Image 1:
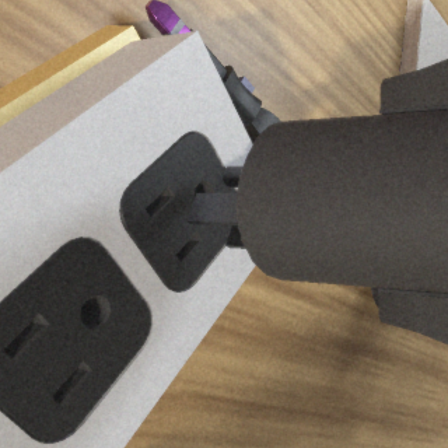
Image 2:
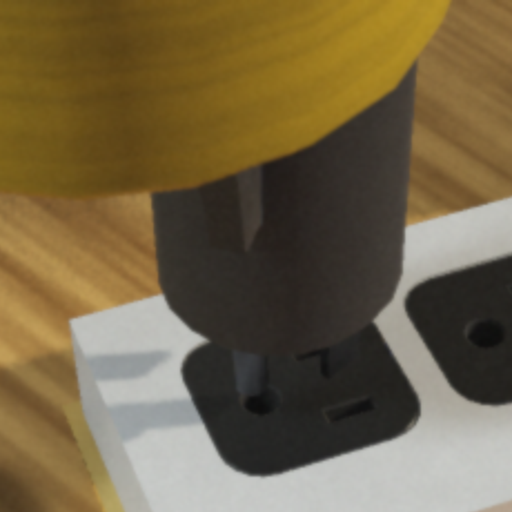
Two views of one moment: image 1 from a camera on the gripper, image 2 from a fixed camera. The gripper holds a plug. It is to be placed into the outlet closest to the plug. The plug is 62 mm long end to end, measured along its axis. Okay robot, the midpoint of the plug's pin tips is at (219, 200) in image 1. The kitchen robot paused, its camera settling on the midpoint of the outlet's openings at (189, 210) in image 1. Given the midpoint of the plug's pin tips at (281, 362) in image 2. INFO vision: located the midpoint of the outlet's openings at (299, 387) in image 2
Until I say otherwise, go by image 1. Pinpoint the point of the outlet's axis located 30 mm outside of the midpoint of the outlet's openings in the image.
(303, 212)
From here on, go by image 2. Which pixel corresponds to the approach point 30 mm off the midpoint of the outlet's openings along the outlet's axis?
(300, 229)
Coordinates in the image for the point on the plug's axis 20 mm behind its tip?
(280, 256)
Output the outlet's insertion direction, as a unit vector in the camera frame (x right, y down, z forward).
[0.01, 0.60, 0.80]
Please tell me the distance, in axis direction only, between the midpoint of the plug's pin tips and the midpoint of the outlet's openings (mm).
6.8
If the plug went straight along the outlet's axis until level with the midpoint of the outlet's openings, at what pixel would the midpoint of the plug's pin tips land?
(281, 395)
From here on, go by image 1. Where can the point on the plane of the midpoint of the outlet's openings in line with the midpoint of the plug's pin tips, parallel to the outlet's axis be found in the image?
(196, 200)
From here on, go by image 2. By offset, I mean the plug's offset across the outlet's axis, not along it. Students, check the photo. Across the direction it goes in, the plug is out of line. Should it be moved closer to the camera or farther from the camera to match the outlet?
Farther
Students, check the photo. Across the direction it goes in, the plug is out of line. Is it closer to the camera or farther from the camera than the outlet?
Closer
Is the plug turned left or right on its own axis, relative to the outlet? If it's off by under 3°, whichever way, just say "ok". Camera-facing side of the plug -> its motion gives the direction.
right
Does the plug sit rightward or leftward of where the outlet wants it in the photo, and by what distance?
Leftward, 2.6 mm
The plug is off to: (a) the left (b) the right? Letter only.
a
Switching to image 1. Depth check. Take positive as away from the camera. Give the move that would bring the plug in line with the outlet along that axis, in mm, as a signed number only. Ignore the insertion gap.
-2.0
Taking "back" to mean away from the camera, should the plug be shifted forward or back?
forward
